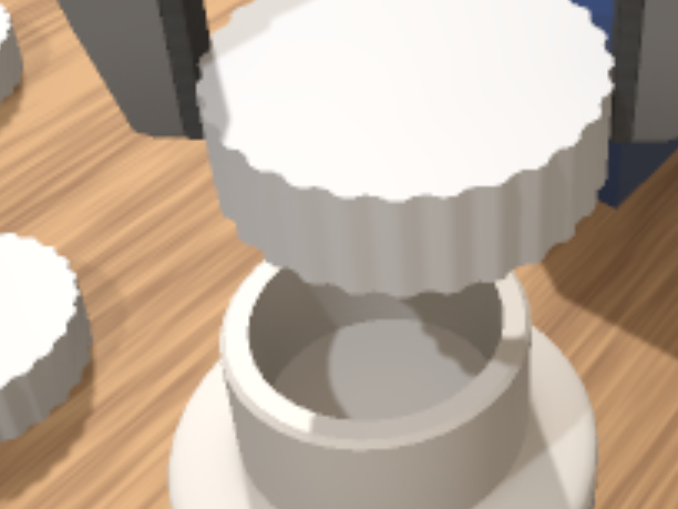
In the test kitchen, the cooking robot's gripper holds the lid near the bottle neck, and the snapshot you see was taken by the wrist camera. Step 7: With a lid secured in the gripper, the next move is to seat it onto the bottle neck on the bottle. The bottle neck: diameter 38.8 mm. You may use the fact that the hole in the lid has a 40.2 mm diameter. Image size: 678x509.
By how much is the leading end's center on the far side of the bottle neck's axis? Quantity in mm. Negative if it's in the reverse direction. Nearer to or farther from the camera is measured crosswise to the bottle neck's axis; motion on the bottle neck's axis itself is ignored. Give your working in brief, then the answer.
Leading end at (413, 153), bottle neck at (377, 318)
Gap along the axis ≈ 25.4 mm
Pushed straight on, it lands at (421, 308)
Its miss has a component of 5.6 px farther from the camera
Scale that way ≈ 5.84 px/mm
Offset = 5.6 / 5.84 = 1.0 mm
Answer: 1.0
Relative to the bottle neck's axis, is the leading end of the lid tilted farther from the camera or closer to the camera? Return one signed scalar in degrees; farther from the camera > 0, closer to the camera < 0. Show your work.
Leading end at (413, 153)
10 mm back along its center line: (409, 83)
If it were straight, that would be at (410, 82)
The difference has a component of 1.0 px closer to the camera
At about 5.42 px/mm, that's 1.0 / 5.42 = 0.2 mm
Its rear end leans asin(0.2 / 10) = 1° that way, so its leading end points farther from the camera
Answer: 1
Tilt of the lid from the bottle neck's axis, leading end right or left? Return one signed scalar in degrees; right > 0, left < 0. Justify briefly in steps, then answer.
Leading end at (413, 153)
10 mm back along its center line: (409, 83)
If it were straight, that would be at (410, 82)
The difference has a component of 0.6 px left
At about 9.27 px/mm, that's 0.6 / 9.27 = 0.1 mm
Its rear end leans asin(0.1 / 10) = 1° that way, so its leading end points right
Answer: 1
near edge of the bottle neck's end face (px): (382, 439)
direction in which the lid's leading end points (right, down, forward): [-0.03, 0.78, 0.63]
